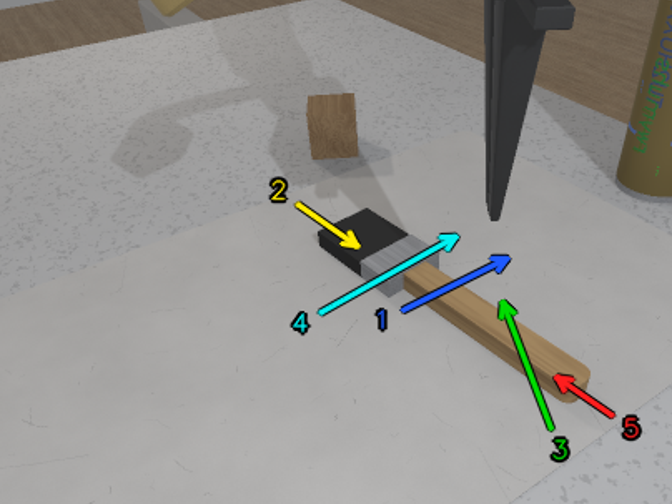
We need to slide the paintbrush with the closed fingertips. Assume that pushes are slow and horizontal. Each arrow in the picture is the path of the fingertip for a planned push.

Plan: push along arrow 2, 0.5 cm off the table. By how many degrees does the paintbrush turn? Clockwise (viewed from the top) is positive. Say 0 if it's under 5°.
0
